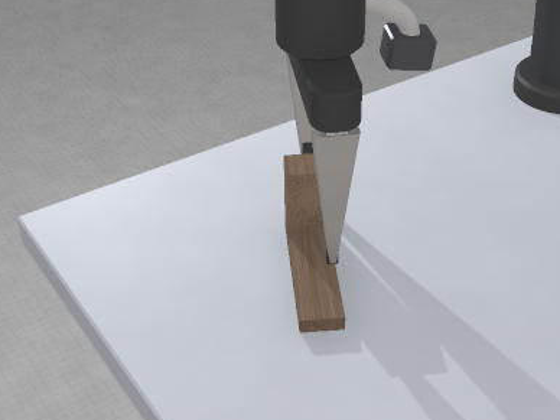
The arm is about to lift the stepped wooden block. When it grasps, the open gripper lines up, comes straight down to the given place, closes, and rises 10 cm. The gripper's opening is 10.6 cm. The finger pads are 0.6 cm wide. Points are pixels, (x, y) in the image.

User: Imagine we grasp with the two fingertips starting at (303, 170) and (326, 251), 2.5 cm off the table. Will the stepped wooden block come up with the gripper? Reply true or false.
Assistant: true
